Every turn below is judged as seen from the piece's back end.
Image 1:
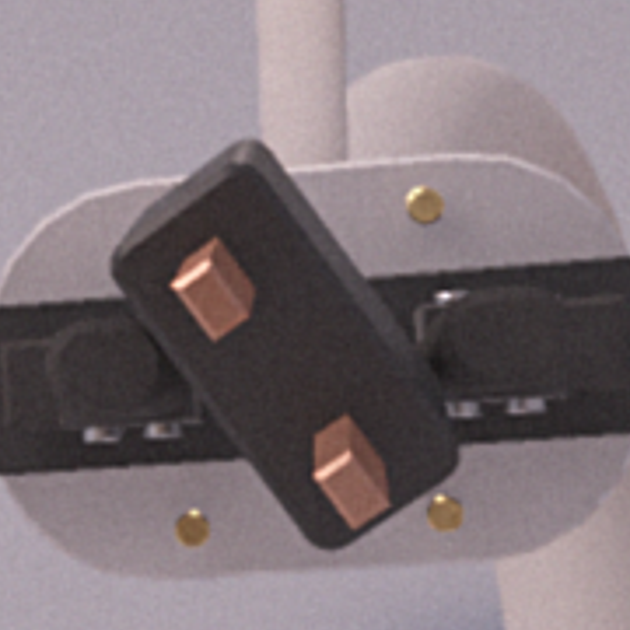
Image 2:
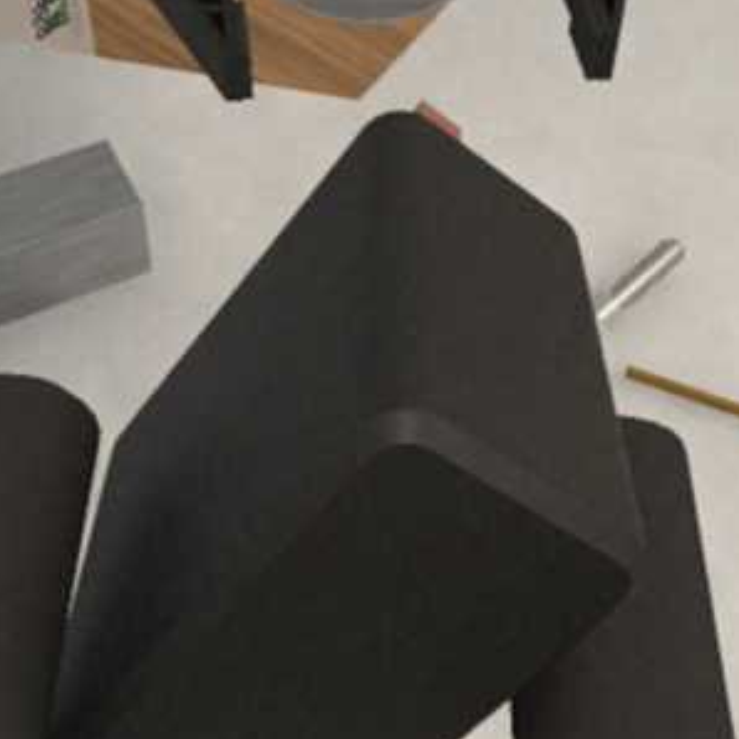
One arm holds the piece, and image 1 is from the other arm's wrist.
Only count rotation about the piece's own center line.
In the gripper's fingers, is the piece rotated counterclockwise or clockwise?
Clockwise

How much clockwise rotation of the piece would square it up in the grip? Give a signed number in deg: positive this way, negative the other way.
-32
